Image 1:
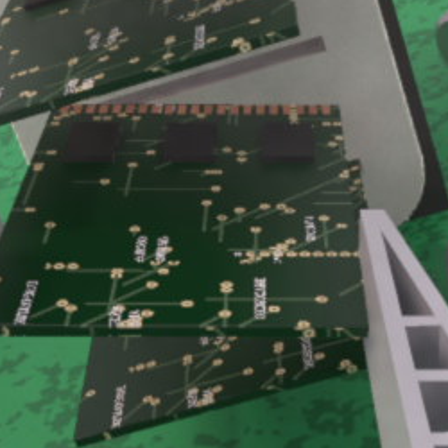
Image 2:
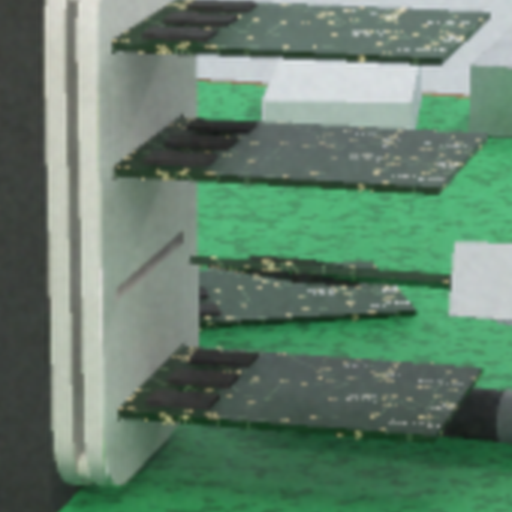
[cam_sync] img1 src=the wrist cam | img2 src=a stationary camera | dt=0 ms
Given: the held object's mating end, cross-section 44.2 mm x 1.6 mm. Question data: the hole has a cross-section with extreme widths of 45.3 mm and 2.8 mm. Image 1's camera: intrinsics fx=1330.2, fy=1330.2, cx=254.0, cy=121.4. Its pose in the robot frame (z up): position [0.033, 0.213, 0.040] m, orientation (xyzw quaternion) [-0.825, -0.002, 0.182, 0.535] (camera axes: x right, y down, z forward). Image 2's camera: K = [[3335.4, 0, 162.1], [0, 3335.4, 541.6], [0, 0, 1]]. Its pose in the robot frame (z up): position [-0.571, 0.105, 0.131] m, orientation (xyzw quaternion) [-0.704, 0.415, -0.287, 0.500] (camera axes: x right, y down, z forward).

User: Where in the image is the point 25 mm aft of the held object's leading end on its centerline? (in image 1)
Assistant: (187, 176)

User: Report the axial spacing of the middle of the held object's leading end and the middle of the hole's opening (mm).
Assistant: 13.7 mm

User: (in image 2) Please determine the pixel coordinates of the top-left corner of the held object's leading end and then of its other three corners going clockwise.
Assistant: (189, 255), (254, 267), (254, 275), (188, 264)

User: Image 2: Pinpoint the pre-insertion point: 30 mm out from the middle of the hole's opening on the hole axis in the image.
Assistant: (305, 275)

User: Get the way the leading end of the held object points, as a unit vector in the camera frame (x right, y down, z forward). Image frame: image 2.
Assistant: [-0.95, -0.09, 0.29]

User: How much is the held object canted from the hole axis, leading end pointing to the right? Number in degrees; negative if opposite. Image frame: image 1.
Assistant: 1.5

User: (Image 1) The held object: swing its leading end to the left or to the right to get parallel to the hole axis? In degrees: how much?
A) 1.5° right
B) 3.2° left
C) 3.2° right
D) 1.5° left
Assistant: D

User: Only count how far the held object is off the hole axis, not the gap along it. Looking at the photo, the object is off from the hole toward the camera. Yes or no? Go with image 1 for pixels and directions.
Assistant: Yes

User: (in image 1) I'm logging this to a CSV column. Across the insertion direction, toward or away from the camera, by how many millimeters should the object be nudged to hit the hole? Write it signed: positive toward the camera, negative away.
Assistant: -0.9

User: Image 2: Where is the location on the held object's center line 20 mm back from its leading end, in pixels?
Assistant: (325, 273)

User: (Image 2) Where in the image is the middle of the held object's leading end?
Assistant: (222, 265)

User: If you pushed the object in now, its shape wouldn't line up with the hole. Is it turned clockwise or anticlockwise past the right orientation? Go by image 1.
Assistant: It's turned clockwise past it.

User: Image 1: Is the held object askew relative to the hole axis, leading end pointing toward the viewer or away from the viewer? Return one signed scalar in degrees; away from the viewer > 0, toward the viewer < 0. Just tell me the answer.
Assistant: -0.6

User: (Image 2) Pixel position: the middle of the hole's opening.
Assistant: (150, 265)

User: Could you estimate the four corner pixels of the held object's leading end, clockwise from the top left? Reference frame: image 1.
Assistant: (55, 103), (337, 104), (337, 113), (56, 113)

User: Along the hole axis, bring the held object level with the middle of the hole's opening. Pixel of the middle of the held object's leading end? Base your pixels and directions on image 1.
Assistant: (198, 78)

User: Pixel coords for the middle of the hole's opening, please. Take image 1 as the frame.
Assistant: (192, 82)

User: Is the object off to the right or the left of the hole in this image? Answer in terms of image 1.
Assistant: The right

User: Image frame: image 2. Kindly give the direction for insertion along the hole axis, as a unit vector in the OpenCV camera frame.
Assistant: [-0.96, -0.08, 0.27]

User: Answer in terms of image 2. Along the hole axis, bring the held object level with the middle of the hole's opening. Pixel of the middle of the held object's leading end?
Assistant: (152, 261)

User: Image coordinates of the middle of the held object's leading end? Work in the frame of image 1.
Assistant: (196, 108)

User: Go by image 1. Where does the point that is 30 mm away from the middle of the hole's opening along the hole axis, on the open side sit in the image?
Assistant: (186, 155)
